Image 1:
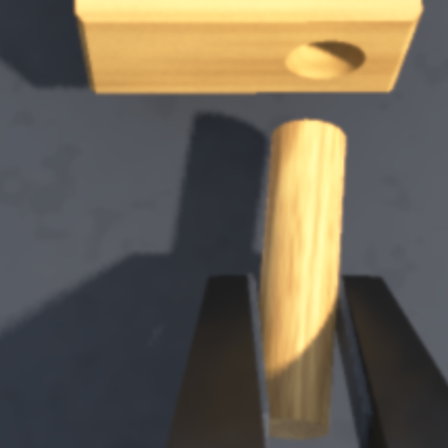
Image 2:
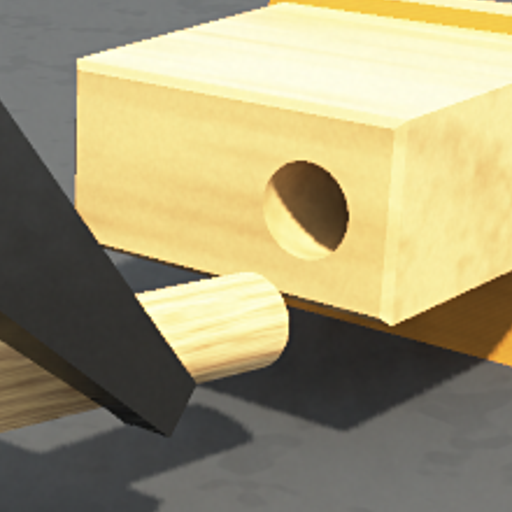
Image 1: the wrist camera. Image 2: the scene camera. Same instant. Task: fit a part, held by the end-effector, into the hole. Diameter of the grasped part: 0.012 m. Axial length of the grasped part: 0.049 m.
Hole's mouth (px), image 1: (325,60)
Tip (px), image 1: (308,138)
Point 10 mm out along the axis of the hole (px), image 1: (327,119)
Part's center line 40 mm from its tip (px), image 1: (293,369)
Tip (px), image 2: (250,320)
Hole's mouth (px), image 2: (305,210)
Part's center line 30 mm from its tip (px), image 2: (72,361)
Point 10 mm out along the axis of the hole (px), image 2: (255,229)
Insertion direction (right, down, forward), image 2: [0.75, -0.30, 0.59]
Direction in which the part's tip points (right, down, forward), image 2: [0.81, -0.19, 0.55]
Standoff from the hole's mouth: 7.7 mm
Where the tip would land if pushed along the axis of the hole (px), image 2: (288,304)
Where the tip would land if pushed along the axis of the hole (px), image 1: (307,95)
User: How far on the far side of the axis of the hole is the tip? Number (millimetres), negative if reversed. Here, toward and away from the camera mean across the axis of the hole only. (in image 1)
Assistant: +12.3
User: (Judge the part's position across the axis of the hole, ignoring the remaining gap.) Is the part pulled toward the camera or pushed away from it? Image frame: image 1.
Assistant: pushed
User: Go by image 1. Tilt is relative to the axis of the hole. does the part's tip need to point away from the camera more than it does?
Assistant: no
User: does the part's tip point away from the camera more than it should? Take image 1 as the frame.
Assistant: yes
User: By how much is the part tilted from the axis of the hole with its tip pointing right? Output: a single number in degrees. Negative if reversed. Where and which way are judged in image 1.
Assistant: +4.9
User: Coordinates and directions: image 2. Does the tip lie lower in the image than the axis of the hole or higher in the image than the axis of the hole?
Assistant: Lower
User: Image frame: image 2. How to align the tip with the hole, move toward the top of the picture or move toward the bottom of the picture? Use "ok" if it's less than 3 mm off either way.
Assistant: Up
